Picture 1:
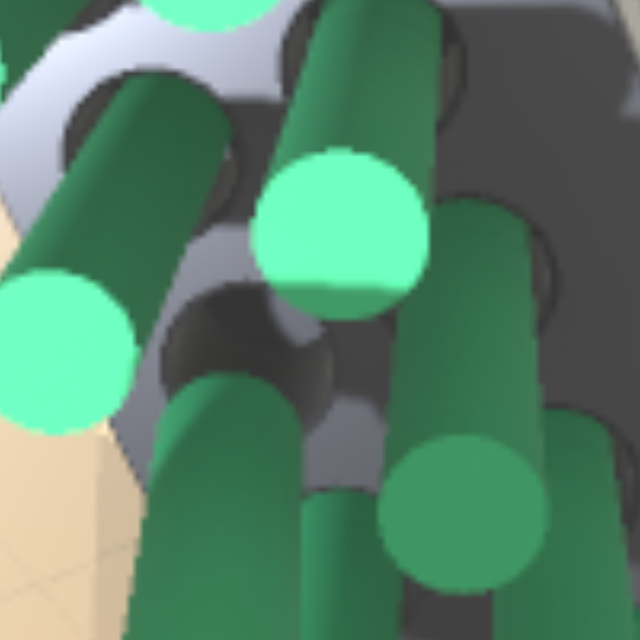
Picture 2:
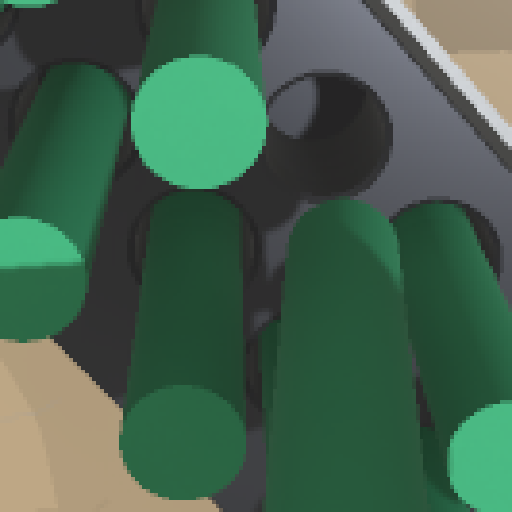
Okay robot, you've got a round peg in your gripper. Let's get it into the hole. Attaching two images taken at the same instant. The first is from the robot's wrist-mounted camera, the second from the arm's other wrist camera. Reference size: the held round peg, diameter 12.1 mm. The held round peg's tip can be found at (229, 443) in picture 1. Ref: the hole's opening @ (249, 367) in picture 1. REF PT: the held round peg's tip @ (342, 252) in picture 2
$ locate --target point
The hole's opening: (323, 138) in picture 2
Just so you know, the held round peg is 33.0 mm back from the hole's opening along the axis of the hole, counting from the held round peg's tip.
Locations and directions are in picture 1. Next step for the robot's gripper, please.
Swing the round peg's tail end 4° left, pivoting on its tip. Move the round peg 4.3 mm away from the camera. Then slide it straight in.
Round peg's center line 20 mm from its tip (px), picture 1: (221, 537)
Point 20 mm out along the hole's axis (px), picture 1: (230, 438)
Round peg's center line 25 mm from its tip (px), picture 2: (343, 334)
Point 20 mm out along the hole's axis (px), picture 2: (333, 181)
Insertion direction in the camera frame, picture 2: [0.01, -0.34, 0.94]
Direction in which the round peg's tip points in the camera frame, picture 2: [0.07, -0.34, 0.94]
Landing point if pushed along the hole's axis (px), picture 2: (325, 171)
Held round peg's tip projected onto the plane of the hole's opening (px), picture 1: (261, 325)
